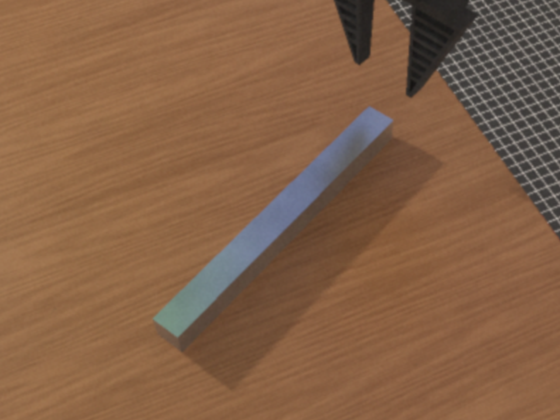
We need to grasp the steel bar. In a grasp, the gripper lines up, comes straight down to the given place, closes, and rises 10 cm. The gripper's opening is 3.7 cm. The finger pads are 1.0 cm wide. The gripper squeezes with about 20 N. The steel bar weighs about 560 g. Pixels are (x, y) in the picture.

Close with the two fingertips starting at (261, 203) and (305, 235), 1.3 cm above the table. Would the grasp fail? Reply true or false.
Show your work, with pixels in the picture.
Way in: clear.
The fingers overlap it by 0.5 cm from their tips.
Width at the pads: 1.9 cm
Once gripped, the pads press on it head-on.
Weight: about 560 g
Center of mass: (281, 222), 0.1 cm horizontally from the middle of where it's gripped
The pads can hold that.
Answer: false
